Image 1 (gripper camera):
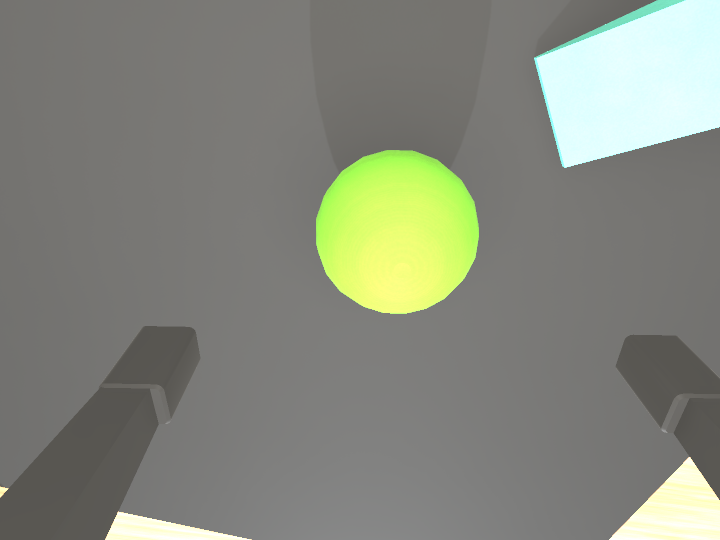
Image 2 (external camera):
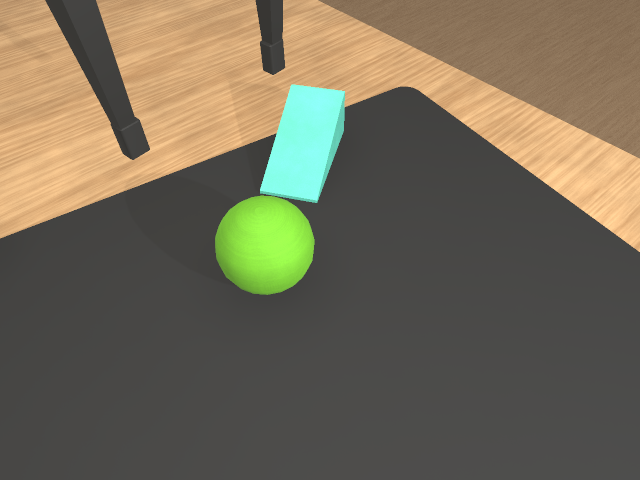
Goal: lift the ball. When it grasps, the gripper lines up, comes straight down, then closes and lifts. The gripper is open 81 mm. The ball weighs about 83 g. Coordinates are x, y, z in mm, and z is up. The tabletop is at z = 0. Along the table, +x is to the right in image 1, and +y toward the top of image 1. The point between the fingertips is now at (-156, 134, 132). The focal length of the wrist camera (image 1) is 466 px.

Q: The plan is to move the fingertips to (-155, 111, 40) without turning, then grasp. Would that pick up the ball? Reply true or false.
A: true
